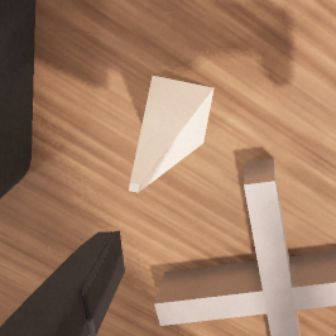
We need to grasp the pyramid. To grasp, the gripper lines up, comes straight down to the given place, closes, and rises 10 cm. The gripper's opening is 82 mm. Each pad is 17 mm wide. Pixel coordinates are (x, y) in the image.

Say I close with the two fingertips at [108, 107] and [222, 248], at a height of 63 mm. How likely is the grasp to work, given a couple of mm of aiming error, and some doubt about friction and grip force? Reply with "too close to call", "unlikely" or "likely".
likely
